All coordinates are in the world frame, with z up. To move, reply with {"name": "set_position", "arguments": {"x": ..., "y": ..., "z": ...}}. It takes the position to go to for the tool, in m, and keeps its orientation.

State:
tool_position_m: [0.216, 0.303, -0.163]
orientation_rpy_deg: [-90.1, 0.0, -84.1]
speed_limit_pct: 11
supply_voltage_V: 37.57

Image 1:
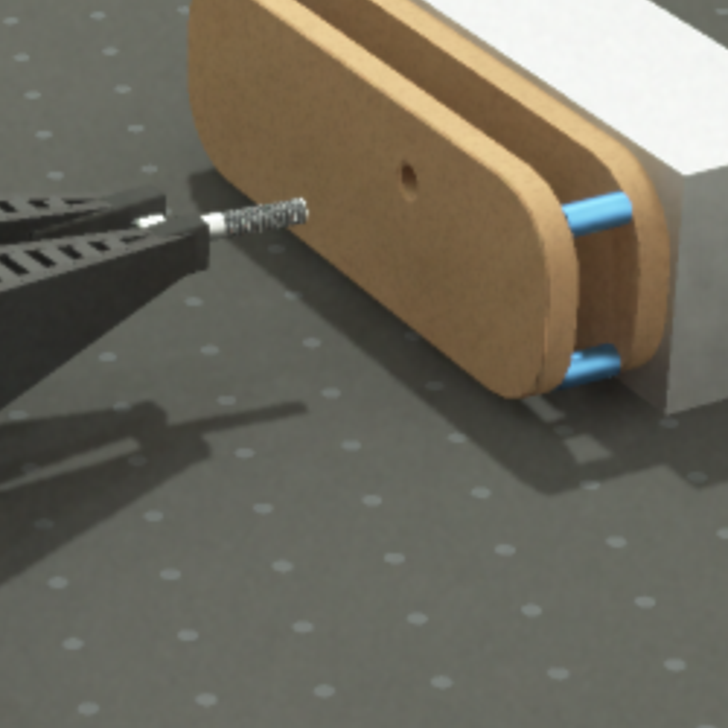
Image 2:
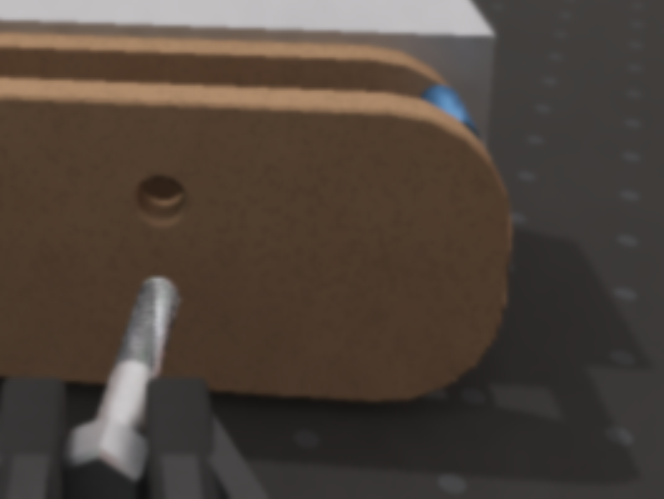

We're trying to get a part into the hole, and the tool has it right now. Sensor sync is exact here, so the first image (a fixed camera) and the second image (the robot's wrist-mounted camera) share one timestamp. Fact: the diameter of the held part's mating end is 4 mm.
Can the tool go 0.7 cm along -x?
{"name": "set_position", "arguments": {"x": 0.209, "y": 0.303, "z": -0.163}}
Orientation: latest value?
[-90.1, 0.0, -84.1]
